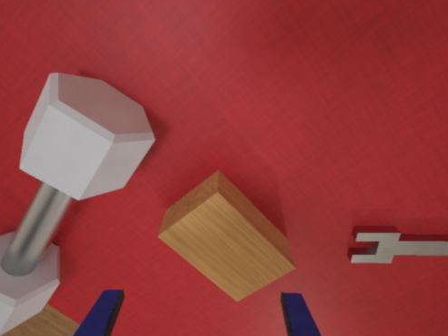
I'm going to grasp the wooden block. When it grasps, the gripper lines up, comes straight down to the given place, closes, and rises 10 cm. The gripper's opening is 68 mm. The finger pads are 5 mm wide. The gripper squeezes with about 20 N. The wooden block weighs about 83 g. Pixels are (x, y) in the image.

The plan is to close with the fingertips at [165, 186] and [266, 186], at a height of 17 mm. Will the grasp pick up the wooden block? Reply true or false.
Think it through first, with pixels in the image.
Way in: clear.
The fingers overlap it by 13 mm from their tips.
They only catch its edge, so the first finger pushes it aside.
Answer: false
